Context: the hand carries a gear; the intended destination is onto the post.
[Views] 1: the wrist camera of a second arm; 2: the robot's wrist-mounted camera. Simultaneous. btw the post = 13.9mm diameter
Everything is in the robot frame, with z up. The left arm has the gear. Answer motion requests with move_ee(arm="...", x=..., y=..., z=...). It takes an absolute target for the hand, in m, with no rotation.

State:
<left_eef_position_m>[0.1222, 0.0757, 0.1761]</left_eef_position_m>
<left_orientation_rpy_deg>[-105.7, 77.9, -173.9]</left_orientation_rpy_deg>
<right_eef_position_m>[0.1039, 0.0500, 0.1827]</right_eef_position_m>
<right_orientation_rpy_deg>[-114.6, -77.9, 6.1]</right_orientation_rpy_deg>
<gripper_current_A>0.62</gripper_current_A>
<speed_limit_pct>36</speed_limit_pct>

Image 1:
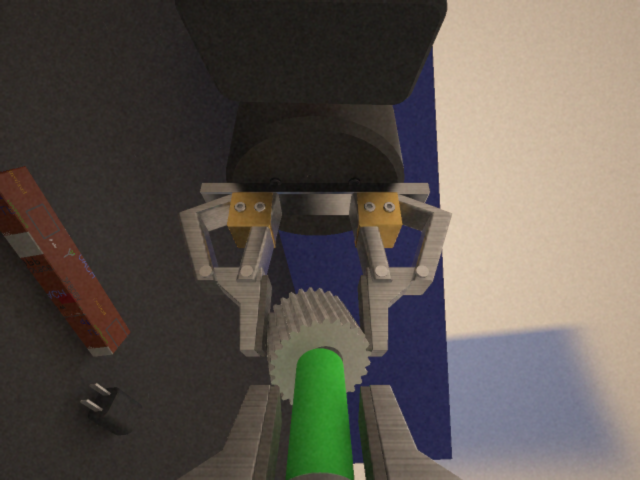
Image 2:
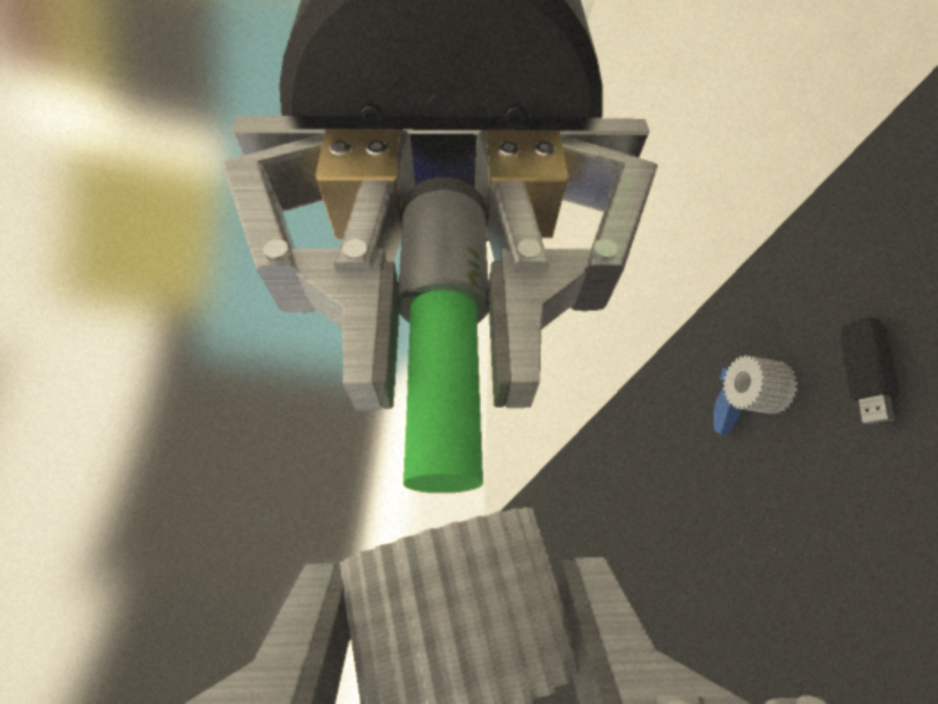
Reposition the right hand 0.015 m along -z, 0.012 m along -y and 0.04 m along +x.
move_ee(arm="right", x=0.1439, y=0.0380, z=0.1677)
